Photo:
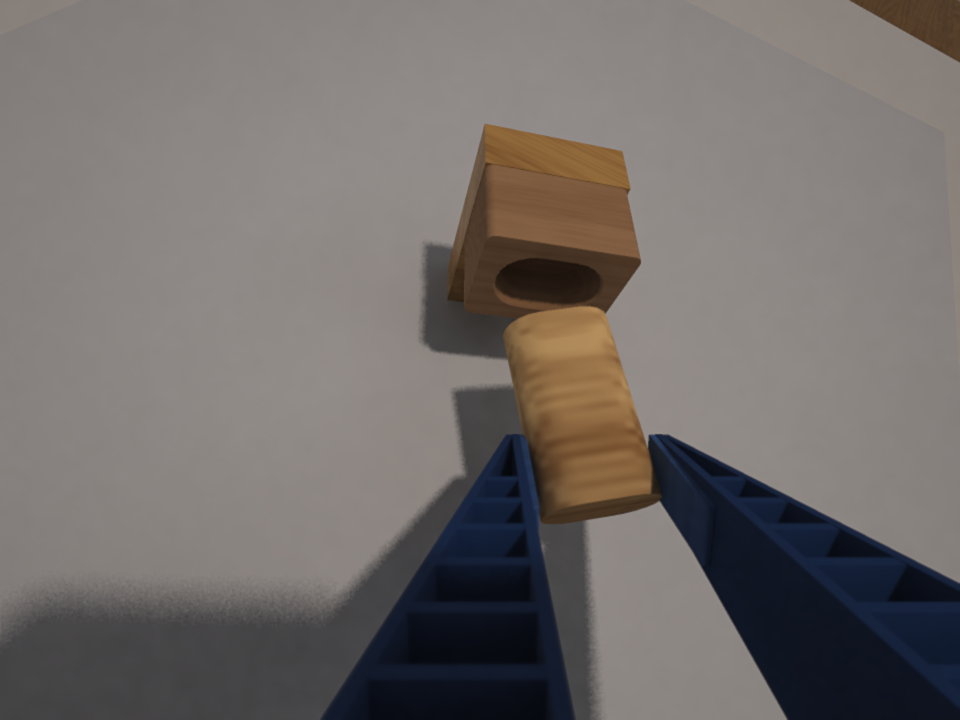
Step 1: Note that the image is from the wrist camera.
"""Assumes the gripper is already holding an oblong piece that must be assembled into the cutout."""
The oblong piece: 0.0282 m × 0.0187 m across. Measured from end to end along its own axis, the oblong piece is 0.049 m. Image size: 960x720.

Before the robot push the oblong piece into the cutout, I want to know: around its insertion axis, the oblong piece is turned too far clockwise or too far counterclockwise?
Too far counterclockwise

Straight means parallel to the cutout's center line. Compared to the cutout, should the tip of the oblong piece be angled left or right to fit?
Right.

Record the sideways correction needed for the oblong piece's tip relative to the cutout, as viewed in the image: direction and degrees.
Right, 8°

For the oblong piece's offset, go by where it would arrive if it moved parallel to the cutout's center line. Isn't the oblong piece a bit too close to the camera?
No

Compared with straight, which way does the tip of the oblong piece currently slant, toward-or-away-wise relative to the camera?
Toward the camera

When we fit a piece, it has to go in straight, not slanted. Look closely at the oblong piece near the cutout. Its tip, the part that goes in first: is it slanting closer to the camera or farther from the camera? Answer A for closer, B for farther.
A

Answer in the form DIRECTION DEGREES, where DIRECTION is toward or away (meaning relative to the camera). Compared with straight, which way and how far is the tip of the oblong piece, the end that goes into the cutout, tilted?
toward 4

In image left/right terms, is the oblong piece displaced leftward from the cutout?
No
